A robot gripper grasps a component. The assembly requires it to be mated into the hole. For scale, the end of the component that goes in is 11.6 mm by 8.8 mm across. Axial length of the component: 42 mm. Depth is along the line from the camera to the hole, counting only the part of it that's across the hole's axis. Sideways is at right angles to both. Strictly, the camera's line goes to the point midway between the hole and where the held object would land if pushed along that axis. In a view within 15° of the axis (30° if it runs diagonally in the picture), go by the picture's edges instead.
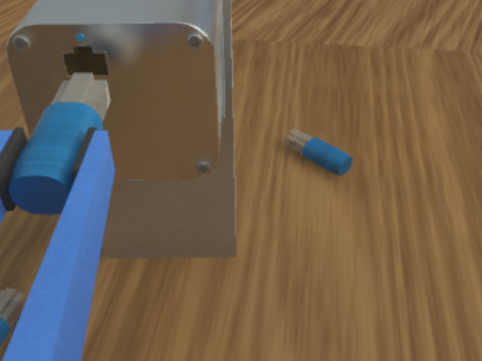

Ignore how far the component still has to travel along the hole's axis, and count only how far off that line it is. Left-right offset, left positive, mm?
-3.2 mm
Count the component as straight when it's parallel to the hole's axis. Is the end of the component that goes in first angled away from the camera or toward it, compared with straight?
toward
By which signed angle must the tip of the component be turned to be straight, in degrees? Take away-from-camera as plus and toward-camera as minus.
+2°
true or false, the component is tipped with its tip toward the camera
true
